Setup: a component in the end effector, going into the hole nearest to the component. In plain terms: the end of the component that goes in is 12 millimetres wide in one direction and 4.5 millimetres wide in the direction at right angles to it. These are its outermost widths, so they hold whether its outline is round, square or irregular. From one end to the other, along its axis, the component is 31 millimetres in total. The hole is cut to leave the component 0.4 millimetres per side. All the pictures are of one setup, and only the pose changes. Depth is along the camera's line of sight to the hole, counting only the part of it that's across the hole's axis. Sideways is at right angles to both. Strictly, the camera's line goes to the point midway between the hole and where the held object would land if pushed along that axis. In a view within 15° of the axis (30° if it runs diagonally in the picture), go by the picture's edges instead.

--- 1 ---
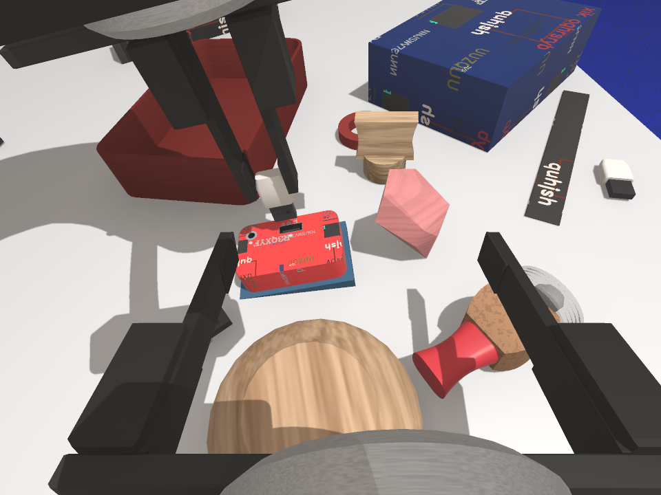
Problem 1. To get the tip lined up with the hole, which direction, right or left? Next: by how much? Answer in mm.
0.0 mm

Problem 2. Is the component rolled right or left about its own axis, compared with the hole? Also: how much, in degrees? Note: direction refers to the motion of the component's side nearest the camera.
0 degrees

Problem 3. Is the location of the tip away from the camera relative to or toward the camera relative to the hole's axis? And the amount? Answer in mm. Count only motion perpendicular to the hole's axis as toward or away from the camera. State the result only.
0.0 mm

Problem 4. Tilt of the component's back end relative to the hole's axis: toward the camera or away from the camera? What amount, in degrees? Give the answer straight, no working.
0 degrees
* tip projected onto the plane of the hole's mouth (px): (290, 228)
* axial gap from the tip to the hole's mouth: 9.1 mm

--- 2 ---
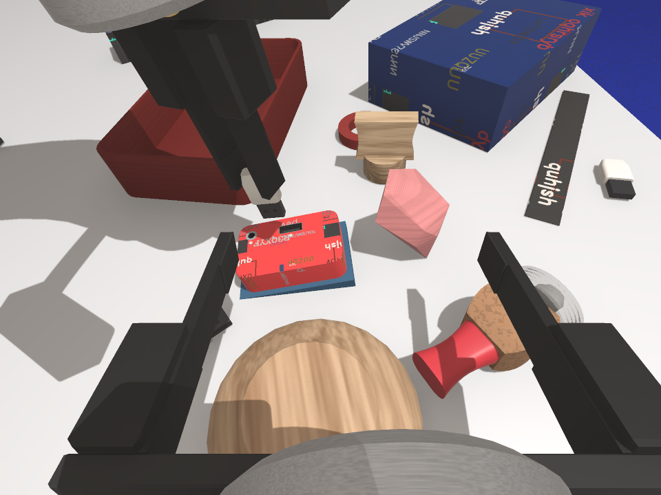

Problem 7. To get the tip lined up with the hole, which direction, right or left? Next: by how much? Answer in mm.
right, 5.1 mm

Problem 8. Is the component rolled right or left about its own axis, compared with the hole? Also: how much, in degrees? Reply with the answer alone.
left, 9 degrees

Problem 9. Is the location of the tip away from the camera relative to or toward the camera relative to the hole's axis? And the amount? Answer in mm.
away, 2.3 mm

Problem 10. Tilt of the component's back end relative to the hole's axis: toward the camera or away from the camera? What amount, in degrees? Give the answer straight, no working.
away, 1 degree
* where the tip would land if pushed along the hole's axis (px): (281, 229)
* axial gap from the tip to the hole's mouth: 11.7 mm

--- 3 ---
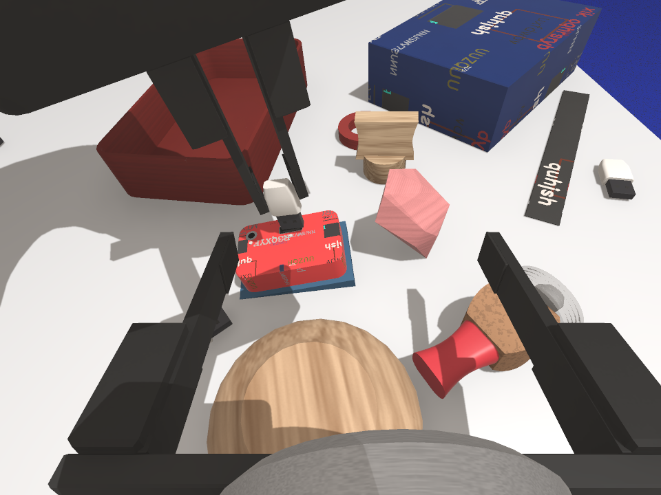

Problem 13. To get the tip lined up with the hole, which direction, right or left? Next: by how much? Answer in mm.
left, 1.7 mm

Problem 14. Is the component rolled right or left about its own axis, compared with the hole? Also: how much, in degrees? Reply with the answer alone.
left, 7 degrees

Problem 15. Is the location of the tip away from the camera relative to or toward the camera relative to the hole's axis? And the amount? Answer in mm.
toward, 3.6 mm

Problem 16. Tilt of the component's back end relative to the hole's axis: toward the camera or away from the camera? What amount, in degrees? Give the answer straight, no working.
0 degrees
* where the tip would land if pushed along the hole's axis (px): (295, 231)
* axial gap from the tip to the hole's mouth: 4.9 mm

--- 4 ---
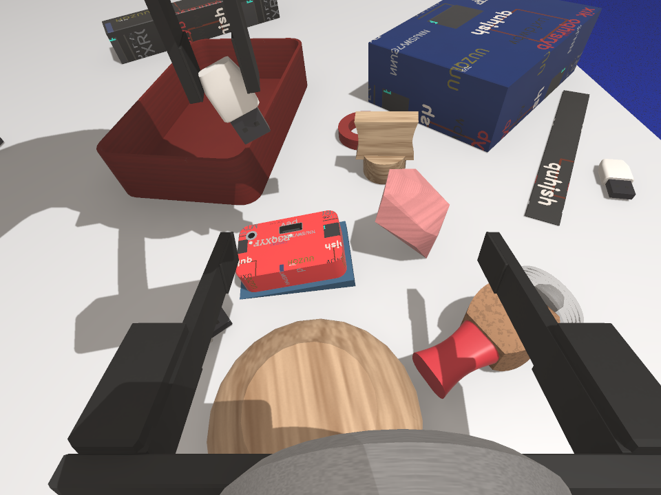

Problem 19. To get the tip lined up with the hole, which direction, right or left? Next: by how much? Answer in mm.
left, 2.1 mm

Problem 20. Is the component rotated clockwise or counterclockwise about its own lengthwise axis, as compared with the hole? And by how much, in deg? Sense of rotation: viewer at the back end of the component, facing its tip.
counterclockwise, 13 degrees

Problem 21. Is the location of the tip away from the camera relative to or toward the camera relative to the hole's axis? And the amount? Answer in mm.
toward, 3.0 mm
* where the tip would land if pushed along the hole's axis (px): (295, 230)
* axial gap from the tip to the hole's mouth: 61.9 mm

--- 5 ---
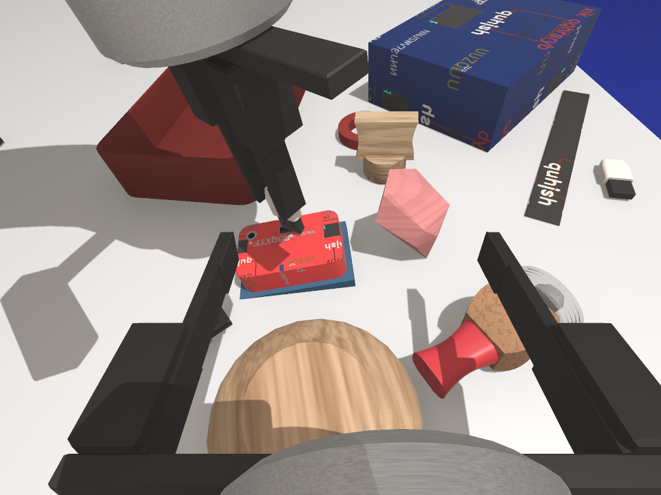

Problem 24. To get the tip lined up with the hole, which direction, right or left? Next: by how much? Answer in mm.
left, 1.5 mm

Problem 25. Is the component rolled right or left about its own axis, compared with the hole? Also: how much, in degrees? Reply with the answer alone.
left, 34 degrees

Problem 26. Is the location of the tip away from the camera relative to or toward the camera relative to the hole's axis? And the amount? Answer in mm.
toward, 3.2 mm

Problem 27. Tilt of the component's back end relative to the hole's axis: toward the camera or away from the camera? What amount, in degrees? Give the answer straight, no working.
toward, 3 degrees
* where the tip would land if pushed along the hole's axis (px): (294, 231)
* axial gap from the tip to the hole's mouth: 2.7 mm
